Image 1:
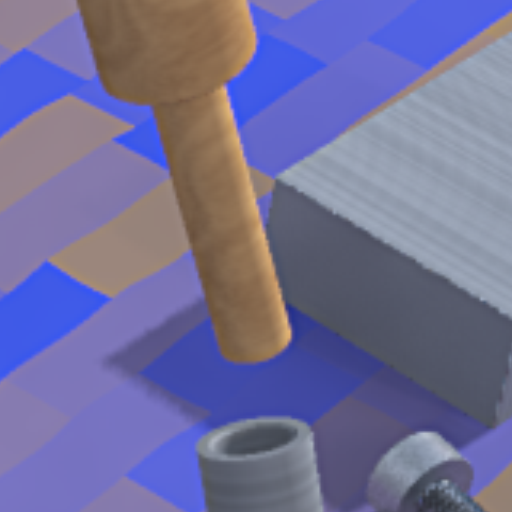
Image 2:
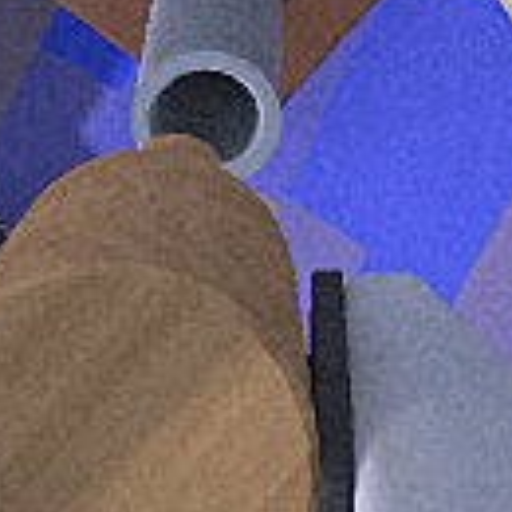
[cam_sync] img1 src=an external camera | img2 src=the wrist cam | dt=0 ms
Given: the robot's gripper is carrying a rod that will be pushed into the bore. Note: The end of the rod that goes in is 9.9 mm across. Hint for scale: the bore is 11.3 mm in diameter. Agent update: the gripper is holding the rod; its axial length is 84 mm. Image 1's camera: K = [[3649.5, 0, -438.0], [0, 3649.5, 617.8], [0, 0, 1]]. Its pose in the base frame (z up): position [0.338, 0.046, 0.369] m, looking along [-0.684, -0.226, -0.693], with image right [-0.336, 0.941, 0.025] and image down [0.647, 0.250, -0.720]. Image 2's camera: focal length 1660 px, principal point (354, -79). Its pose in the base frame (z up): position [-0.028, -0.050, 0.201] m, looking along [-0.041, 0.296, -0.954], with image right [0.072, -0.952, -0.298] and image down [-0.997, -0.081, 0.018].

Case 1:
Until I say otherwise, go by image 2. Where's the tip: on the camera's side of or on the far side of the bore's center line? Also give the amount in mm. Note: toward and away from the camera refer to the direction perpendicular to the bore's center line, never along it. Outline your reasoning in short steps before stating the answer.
Image 2: tip at (176, 183), bore at (206, 120)
Image 1: tip at (255, 341), bore at (253, 438)
Let g be the gap along the axis, d the offset away from image 2's camera, and s the offset to the right in image 2
s ≈ -2.3 mm
In image 2 it looks 6.4 mm out along the axis: 0.43 g + 0.9 d + 0.01 s = 6.4
In image 1 it looks 13.1 mm out along the axis: 0.94 g + 0.33 d + 0.12 s = 13.1
Solving: g = 14.1 mm, d = 0.4 mm
=> 0.4 mm to the far side
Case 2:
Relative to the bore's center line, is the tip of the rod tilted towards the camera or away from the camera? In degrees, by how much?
18° away
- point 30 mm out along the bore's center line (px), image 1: (220, 233)
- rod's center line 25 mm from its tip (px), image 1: (214, 194)
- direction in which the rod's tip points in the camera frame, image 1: [0.33, 0.74, 0.59]
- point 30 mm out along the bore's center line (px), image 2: (192, 265)
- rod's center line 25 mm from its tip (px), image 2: (163, 234)
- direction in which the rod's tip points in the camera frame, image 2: [-0.07, -0.01, 1.00]
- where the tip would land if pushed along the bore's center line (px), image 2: (184, 121)
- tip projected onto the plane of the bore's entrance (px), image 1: (270, 437)
